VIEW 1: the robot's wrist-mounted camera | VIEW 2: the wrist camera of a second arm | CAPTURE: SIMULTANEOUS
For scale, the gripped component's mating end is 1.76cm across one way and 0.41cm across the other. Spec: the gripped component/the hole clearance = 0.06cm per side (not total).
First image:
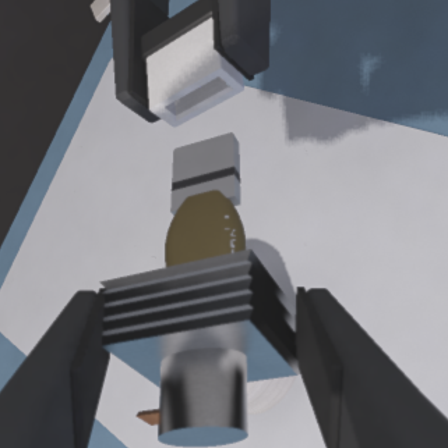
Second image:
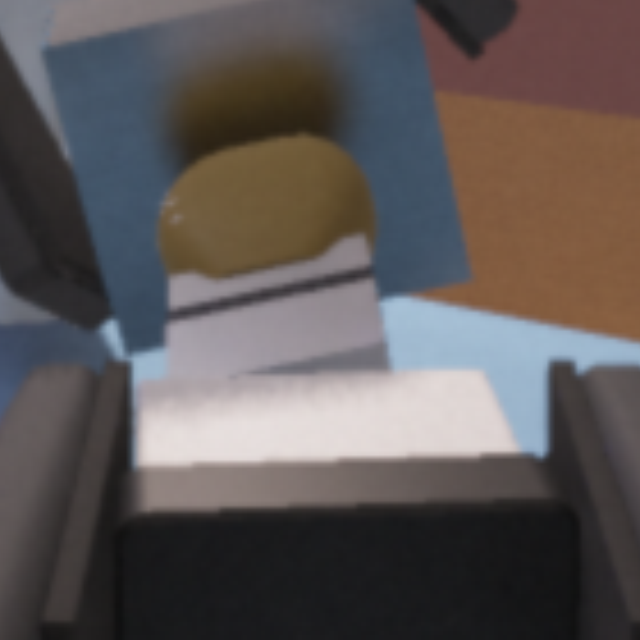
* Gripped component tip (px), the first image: (206, 144)
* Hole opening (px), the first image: (196, 99)
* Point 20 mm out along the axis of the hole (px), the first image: (202, 158)
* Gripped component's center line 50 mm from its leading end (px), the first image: (203, 311)
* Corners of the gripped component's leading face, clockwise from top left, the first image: (175, 148), (232, 131), (237, 140), (181, 156)
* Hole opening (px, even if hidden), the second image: (312, 451)
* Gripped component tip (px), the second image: (281, 386)
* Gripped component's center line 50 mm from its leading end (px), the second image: (260, 156)
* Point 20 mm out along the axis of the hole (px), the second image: (291, 357)
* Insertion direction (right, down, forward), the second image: [0.08, 0.24, -0.97]
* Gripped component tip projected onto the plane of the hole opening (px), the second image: (296, 462)
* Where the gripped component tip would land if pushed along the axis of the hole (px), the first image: (201, 99)

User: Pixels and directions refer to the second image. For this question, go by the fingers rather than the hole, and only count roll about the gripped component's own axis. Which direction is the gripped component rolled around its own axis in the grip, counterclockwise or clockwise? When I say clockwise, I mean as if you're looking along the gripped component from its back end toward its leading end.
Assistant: Counterclockwise

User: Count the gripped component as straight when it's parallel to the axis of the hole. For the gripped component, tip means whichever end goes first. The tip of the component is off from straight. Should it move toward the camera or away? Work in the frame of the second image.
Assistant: toward

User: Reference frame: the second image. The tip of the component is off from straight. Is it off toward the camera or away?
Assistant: away

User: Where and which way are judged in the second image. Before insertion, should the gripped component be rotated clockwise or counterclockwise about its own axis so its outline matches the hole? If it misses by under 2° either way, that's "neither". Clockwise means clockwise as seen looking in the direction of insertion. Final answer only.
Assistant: Counterclockwise

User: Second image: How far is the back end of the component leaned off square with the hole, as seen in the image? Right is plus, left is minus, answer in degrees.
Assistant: 3°

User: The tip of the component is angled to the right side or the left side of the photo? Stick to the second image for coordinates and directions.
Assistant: It is angled to the left side.
